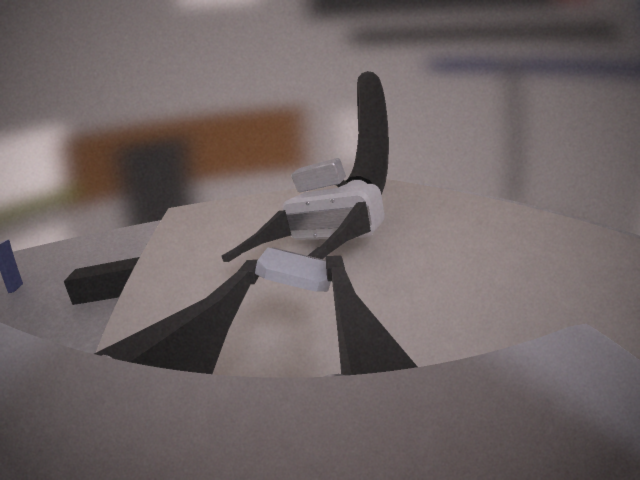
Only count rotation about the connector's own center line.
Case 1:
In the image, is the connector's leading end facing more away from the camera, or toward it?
away
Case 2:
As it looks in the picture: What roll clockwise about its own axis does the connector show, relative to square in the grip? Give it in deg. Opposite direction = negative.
17.3
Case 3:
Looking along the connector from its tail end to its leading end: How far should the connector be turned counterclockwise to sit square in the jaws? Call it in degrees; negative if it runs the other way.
17.3
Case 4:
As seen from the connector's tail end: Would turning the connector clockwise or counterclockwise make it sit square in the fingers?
counterclockwise
